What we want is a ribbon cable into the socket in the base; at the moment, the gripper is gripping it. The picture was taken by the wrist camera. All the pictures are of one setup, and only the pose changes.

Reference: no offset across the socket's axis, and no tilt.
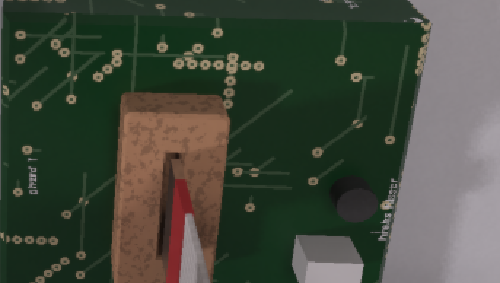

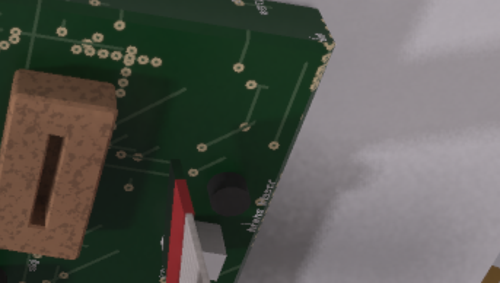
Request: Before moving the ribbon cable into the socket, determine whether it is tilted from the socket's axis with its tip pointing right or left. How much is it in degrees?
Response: 2 deg left

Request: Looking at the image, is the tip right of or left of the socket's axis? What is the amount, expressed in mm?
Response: 14.8 mm right

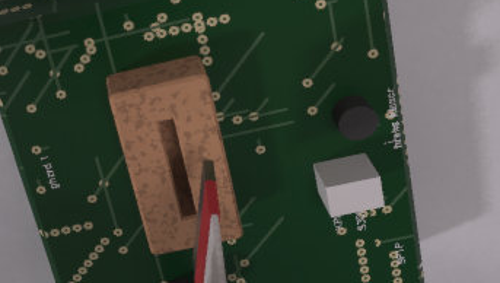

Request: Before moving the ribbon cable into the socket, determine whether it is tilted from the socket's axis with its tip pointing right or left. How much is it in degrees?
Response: 7 deg right

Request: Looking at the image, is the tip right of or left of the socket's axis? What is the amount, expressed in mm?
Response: 1.5 mm right

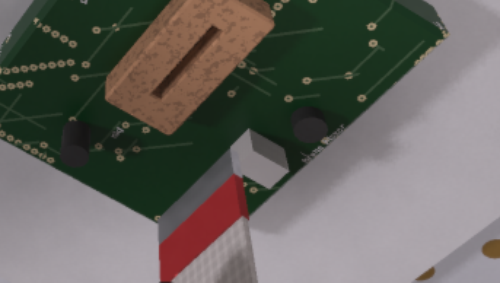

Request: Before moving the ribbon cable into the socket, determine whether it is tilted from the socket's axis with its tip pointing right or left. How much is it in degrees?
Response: 0 deg

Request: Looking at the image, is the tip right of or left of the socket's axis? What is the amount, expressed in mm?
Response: 0.1 mm left

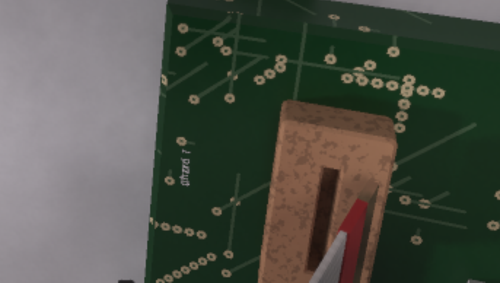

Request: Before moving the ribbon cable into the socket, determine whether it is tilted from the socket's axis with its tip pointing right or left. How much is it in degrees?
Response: 20 deg right

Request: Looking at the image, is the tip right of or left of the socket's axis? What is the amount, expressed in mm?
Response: 4.4 mm right

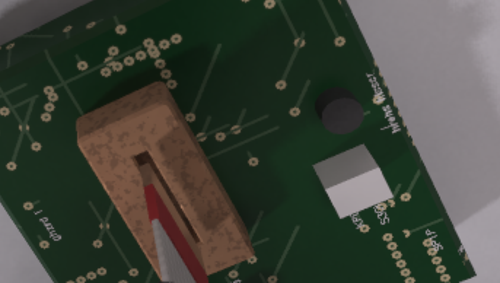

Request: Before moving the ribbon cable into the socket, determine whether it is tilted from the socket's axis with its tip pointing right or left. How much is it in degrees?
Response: 0 deg

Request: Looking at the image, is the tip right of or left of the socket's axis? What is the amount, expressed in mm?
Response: 0.1 mm right
